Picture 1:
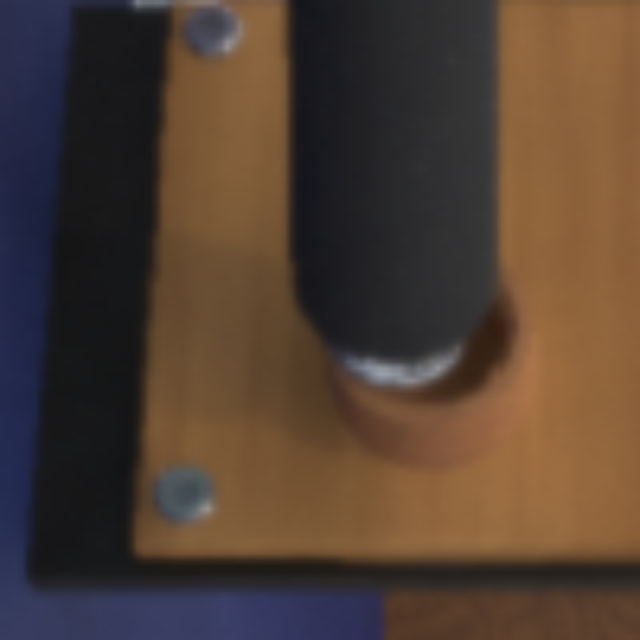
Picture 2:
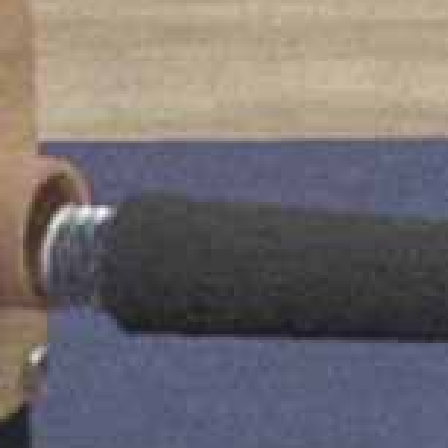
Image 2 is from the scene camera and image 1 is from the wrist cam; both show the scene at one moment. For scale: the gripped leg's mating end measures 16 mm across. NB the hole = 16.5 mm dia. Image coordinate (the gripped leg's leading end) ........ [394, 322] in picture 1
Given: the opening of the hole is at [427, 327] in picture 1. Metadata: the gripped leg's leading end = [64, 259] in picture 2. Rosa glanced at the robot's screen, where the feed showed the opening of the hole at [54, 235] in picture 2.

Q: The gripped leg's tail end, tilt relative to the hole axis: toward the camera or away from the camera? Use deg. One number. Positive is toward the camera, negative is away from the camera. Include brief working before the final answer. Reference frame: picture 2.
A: Tip at [64, 259]
50 mm back along its center line: [376, 277]
If it were straight, that would be at [377, 297]
The difference has a component of 2.8 px toward the camera
At about 2.59 px/mm, that's 2.8 / 2.59 = 1.1 mm
Its tail end leans asin(1.1 / 50) = 1° that way, so its tip points away from the camera
=> 1

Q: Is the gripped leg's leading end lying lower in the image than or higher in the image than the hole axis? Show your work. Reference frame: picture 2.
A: Tip at [64, 259], hole at [54, 235]
Gap along the axis ≈ 1.5 mm
Pushed straight in, it lands at [55, 257]
Its miss has a component of 21.6 px down in the image
Scale that way ≈ 6.79 px/mm
Offset = 21.6 / 6.79 = 3.2 mm
=> Lower

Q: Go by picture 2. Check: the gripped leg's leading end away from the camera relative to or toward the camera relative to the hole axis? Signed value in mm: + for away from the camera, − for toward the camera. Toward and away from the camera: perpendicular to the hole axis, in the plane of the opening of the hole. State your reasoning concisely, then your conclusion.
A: Picture 2: tip at [64, 259], hole at [54, 235]
Picture 1: tip at [394, 322], hole at [427, 327]
Let g be the gap along the axis, d the offset away from picture 2's camera, and s the offset downward in picture 2
s ≈ 3.2 mm
In picture 2 it looks 1.9 mm out along the axis: 0.89 g + 0.46 d = 1.9
In picture 1 it looks 0.9 mm out along the axis: 0.44 g - 0.81 d + 0.38 s = 0.9
Solving: g = 1.5 mm, d = 1.2 mm
=> 1.2

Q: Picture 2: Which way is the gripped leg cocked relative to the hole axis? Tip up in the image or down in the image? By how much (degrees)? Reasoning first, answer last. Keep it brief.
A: Tip at [64, 259]
50 mm back along its center line: [376, 277]
If it were straight, that would be at [377, 297]
The difference has a component of 19.9 px up in the image
At about 7.08 px/mm, that's 19.9 / 7.08 = 2.8 mm
Its tail end leans asin(2.8 / 50) = 3° that way, so its tip points down in the image
=> Down, 3 degrees
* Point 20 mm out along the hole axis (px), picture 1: [417, 238]
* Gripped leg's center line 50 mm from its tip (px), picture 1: [392, 65]
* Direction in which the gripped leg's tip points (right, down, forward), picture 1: [-0.07, 0.34, 0.94]
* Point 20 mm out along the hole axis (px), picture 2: [176, 250]
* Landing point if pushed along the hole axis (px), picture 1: [395, 328]
